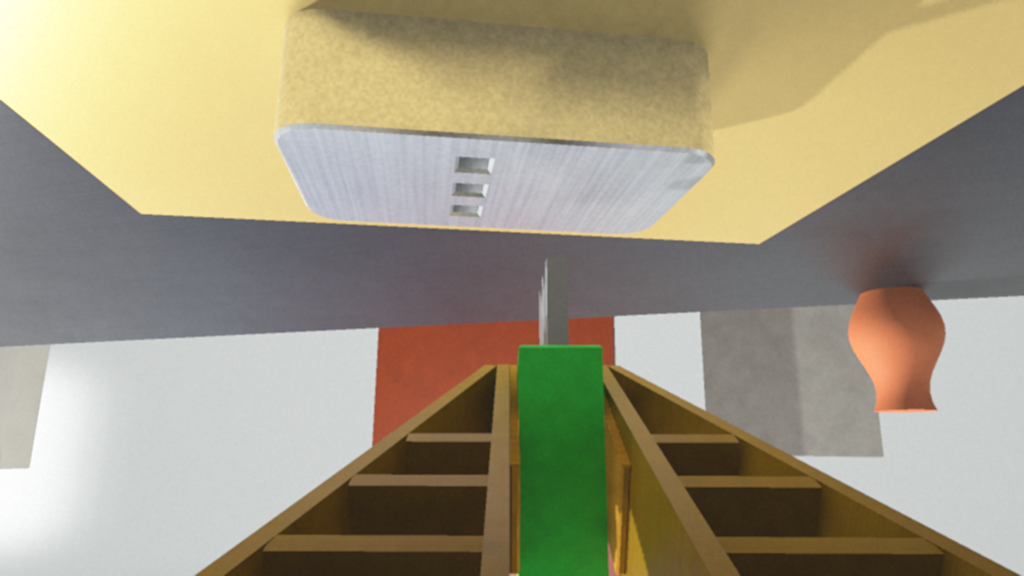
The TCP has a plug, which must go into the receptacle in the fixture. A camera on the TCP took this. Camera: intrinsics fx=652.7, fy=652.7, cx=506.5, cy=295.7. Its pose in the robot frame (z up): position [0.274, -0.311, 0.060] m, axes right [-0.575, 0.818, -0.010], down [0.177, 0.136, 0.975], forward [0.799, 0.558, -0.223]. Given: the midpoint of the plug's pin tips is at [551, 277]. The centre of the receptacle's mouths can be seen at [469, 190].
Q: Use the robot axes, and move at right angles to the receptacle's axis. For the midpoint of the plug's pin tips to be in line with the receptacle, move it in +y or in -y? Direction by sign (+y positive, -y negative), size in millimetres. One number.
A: -9

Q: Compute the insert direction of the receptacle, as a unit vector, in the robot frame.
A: [0.00, 0.00, -1.00]

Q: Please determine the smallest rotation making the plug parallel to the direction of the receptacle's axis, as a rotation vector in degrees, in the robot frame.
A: [0, 0, 0]

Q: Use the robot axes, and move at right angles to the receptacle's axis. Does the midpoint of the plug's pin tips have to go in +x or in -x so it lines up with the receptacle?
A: +x

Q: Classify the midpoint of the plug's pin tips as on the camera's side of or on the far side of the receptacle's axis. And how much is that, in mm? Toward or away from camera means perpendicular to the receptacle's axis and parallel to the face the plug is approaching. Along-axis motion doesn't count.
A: 0 mm

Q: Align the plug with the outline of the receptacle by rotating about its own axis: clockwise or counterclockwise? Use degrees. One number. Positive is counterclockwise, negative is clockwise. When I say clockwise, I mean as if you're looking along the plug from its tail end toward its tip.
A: -7.2

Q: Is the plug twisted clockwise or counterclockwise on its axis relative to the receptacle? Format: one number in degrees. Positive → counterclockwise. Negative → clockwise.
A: +7.2

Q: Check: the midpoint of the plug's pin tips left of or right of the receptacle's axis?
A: right

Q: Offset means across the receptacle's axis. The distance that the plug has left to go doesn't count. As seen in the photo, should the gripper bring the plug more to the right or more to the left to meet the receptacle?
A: It should bring it more to the left.

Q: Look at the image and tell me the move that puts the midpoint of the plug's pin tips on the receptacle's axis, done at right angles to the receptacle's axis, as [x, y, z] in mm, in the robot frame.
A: [6.1, -9.1, 0.0]

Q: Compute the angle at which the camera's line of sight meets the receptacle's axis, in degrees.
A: 68.0°

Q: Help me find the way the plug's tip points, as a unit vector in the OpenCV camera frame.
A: [0.00, -0.97, 0.22]

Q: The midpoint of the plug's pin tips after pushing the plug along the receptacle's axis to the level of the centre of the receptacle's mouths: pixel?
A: [551, 191]
